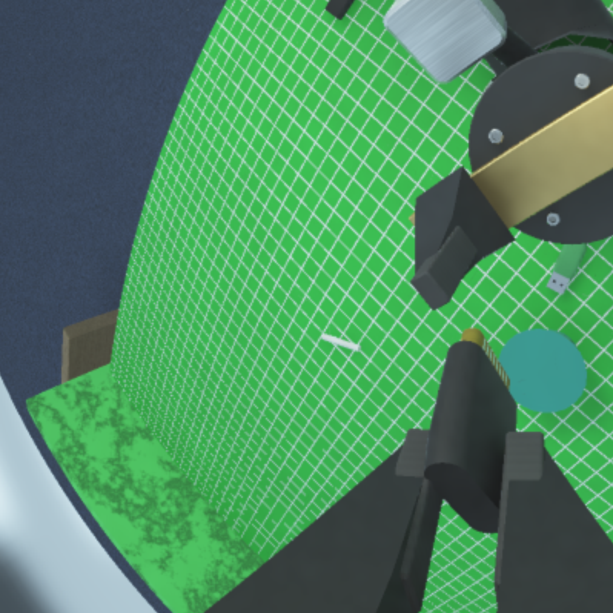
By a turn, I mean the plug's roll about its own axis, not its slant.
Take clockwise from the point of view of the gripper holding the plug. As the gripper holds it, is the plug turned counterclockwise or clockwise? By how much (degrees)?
22 degrees counterclockwise
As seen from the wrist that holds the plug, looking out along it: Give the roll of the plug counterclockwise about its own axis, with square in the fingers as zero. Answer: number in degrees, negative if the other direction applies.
22
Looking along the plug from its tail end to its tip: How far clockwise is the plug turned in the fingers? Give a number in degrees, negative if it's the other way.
-22
